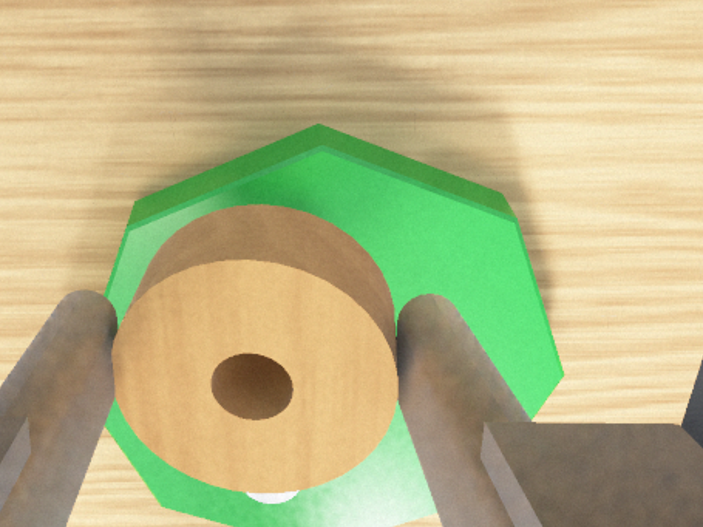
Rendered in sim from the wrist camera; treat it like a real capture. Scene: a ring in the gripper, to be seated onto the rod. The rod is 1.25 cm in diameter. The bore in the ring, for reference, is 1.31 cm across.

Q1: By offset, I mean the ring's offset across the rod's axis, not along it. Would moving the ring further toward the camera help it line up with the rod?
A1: No
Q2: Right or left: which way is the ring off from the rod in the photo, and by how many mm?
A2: Left, 1.0 mm
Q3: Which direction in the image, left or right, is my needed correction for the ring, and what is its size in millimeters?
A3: Right, 1.0 mm
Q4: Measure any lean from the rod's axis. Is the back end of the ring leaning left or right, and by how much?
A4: Left, 6°
